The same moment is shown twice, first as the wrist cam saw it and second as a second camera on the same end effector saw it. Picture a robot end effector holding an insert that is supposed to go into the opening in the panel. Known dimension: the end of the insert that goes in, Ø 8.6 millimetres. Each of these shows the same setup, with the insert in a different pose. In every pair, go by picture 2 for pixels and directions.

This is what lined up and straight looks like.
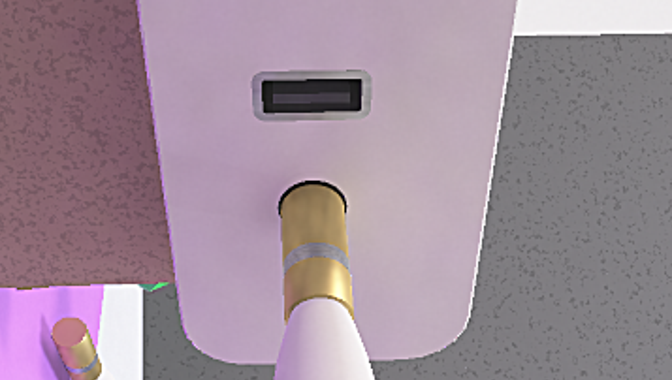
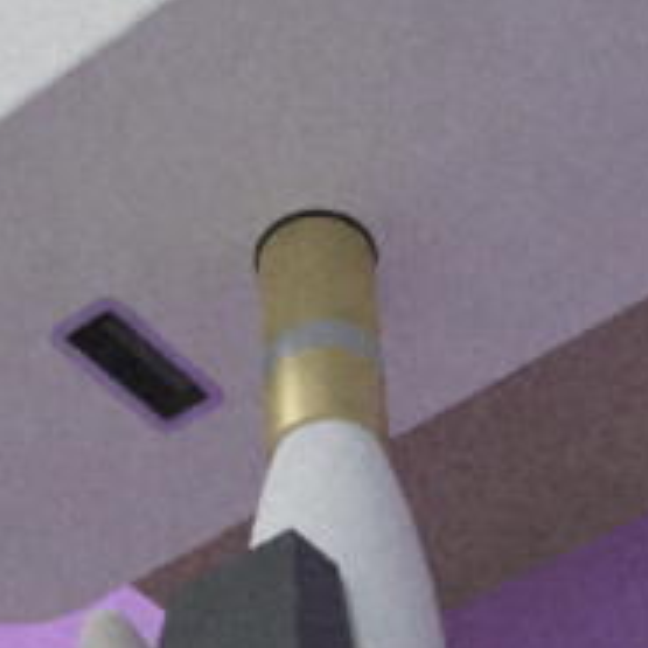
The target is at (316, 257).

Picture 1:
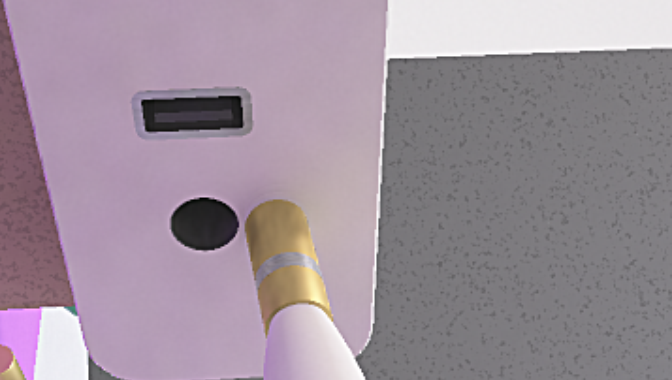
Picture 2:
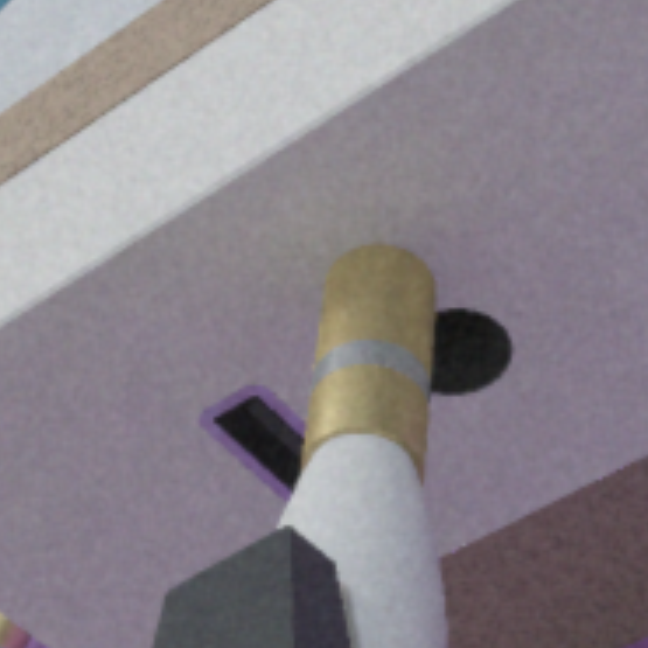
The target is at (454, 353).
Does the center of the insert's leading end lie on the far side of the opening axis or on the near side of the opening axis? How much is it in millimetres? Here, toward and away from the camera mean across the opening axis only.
near side, 8.0 mm

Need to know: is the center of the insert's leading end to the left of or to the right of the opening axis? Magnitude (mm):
left, 5.5 mm

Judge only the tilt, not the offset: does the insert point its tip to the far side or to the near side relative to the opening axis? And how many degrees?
far side, 3 degrees

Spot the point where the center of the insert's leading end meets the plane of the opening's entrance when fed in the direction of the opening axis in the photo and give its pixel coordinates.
(380, 279)
